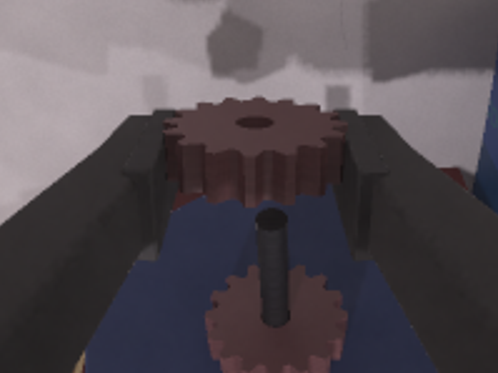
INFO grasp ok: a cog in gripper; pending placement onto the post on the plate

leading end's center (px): [255, 167]
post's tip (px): [271, 219]
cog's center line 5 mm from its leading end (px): [255, 141]
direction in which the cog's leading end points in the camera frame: [0.00, 0.97, 0.23]
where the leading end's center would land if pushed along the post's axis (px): [258, 211]
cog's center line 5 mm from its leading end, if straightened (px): [253, 146]
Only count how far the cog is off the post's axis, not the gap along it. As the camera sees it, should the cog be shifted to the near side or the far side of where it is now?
the near side
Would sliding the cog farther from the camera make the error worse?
Yes
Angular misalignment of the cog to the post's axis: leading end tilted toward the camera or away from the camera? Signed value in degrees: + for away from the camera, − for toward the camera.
-18
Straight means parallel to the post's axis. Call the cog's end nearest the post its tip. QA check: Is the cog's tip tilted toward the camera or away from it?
The tip is tilted 18° toward the camera.
